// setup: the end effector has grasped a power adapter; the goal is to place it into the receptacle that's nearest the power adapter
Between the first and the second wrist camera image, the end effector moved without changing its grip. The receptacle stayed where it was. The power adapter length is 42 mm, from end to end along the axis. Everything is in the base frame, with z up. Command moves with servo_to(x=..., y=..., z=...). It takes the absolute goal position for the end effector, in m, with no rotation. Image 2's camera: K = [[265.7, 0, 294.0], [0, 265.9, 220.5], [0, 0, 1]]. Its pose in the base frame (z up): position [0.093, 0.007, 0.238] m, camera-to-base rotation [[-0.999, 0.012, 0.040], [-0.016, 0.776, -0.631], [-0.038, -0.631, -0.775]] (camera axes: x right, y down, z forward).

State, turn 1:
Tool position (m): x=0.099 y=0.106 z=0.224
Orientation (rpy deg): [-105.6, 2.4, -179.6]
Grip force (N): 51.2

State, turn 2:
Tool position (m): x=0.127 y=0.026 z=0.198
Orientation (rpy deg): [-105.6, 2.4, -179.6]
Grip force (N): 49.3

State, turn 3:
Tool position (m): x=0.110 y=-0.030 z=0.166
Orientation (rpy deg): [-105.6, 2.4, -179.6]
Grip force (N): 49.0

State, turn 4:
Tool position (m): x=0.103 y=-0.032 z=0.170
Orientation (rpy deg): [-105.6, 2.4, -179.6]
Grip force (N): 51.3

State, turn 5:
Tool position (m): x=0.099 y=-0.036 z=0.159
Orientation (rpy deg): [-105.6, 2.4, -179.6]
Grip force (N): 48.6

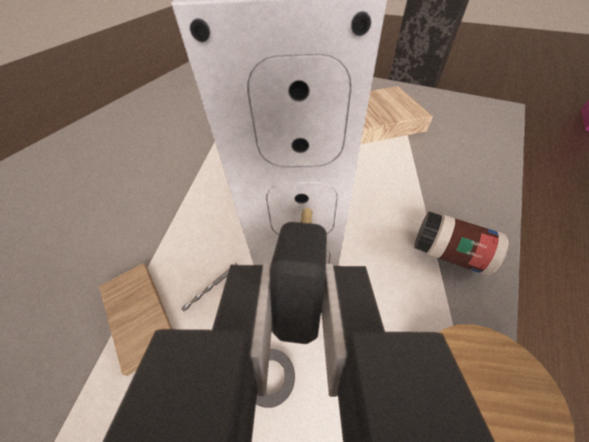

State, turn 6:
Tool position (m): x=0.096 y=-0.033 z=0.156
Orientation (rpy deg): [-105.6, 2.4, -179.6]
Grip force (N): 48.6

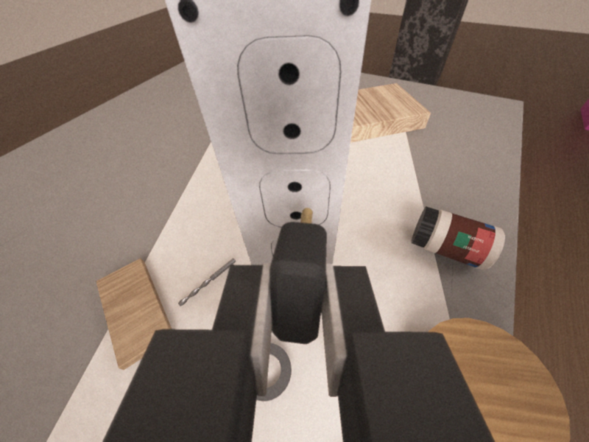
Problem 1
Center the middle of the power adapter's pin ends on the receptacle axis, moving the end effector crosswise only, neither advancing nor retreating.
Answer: servo_to(x=0.101, y=-0.033, z=0.158)
